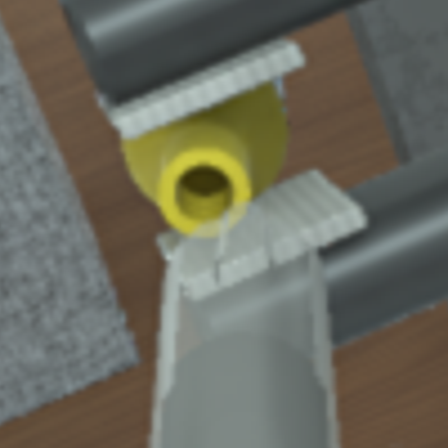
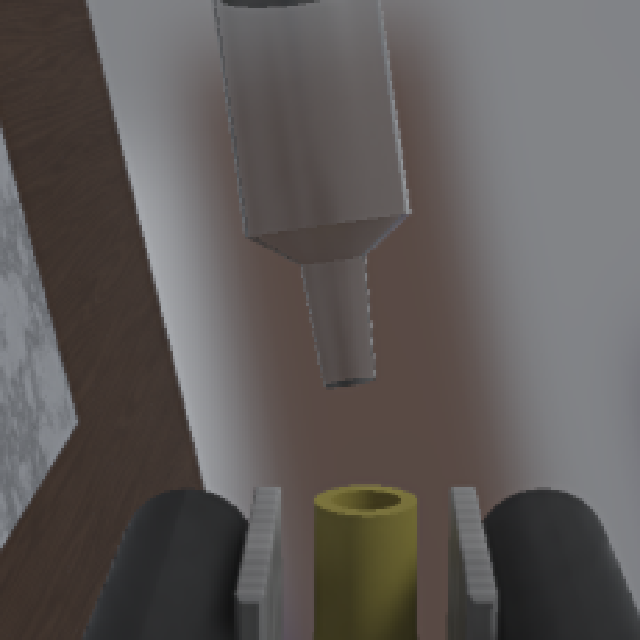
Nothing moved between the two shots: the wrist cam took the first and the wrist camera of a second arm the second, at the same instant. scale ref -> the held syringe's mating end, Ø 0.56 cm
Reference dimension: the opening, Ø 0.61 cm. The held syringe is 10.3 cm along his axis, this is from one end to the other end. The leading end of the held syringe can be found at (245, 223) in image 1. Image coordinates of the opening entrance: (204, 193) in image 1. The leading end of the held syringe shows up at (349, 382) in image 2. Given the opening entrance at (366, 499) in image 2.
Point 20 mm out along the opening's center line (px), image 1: (203, 249)
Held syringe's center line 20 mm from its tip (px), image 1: (244, 322)
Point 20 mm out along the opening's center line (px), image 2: (367, 274)
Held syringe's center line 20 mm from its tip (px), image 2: (317, 149)
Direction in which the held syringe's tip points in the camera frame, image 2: [0.14, 0.99, -0.02]
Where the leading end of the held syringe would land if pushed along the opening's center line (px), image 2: (349, 512)
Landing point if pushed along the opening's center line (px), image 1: (243, 193)

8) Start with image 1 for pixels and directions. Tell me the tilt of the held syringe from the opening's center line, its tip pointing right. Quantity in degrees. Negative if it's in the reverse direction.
1

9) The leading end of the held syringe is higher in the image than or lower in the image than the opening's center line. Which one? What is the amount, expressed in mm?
0.0 mm

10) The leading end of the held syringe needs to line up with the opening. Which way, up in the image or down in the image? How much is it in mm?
0.0 mm

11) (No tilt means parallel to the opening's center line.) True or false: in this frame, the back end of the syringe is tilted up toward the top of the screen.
False

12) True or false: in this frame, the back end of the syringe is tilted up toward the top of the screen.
False

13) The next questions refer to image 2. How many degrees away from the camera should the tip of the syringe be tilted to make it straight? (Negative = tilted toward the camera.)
4°

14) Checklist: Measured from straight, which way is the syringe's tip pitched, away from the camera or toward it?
The tip is pitched 4° toward the camera.
